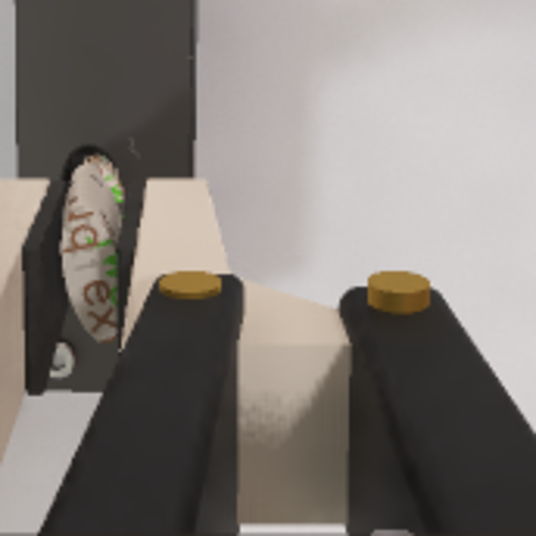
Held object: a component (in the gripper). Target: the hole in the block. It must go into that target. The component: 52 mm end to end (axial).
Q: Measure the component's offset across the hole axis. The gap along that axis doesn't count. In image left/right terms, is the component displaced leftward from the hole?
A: No
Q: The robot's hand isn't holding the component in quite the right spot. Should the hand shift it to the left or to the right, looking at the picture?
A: It should shift it to the left.
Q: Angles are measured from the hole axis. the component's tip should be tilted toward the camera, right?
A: yes
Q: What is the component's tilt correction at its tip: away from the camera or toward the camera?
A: The tip needs 9° toward the camera.
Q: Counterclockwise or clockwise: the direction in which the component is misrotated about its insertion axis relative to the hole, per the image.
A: counterclockwise
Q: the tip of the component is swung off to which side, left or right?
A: left
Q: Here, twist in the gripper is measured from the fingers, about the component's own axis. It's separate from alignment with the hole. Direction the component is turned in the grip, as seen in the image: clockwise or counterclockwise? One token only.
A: counterclockwise
